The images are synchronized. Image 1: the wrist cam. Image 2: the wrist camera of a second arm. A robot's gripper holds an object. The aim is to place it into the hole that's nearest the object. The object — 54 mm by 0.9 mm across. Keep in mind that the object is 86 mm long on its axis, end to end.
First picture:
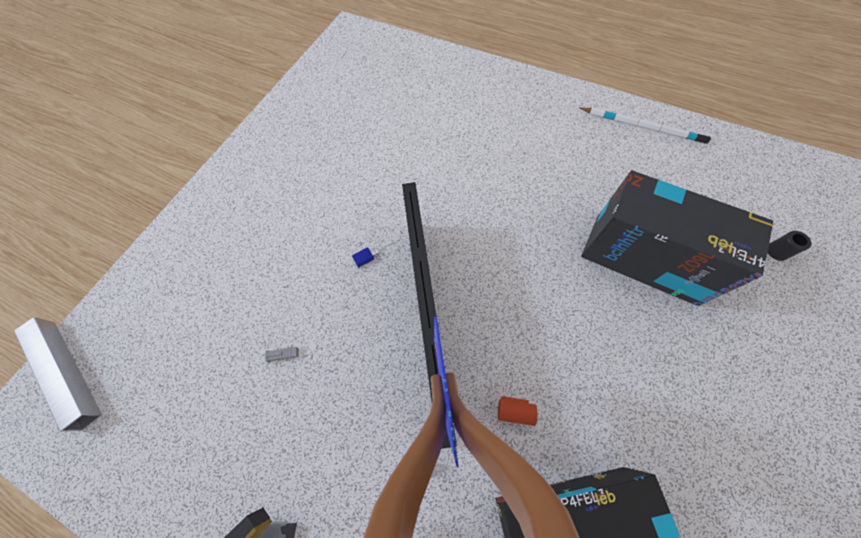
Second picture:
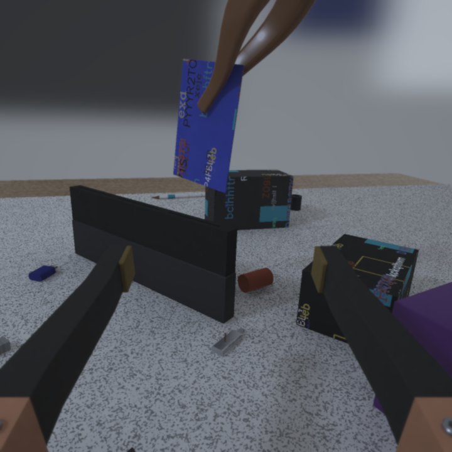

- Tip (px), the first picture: (441, 384)
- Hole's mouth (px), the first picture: (438, 384)
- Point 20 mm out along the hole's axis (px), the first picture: (437, 381)
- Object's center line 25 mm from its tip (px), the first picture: (442, 385)
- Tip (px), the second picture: (198, 183)
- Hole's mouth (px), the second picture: (192, 219)
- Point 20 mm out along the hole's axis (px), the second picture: (193, 194)
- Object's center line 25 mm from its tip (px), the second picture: (201, 150)
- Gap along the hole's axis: 28.9 mm
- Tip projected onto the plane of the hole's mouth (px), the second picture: (197, 219)
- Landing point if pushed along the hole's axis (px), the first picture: (441, 388)
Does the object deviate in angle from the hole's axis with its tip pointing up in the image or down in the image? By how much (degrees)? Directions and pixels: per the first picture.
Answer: 6° up
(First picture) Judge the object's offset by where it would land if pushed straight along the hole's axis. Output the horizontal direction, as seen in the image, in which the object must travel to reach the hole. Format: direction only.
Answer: left
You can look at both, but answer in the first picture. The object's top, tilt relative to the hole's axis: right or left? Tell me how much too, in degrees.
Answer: 2° right
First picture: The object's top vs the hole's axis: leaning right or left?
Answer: Right
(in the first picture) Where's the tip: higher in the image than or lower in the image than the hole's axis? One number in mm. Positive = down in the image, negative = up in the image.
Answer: 2.8
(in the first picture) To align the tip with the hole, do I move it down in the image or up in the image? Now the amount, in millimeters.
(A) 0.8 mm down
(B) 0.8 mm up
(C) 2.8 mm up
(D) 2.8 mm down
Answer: C
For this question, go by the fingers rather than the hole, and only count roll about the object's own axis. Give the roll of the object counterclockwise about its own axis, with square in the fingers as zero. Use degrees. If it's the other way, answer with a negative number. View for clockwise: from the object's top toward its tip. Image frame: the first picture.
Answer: 0
